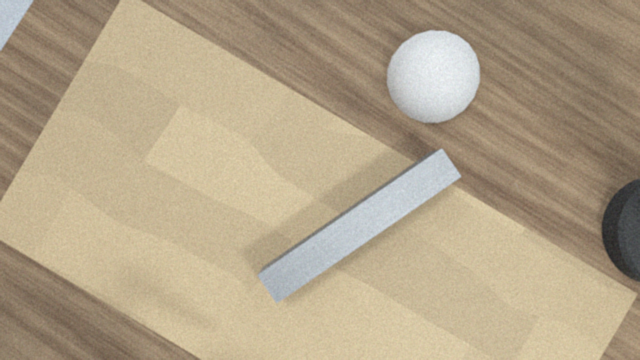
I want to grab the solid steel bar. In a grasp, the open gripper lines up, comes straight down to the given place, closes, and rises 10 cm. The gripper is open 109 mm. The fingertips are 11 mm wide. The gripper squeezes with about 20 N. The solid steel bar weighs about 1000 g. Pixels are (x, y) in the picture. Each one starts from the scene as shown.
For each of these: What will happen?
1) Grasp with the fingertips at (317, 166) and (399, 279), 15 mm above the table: It's held firmly, and lifts cleanly.
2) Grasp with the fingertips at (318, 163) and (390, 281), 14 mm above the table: It's held firmly, and lifts cleanly.
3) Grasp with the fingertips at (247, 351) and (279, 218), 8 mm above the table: It slips out as the fingers close.
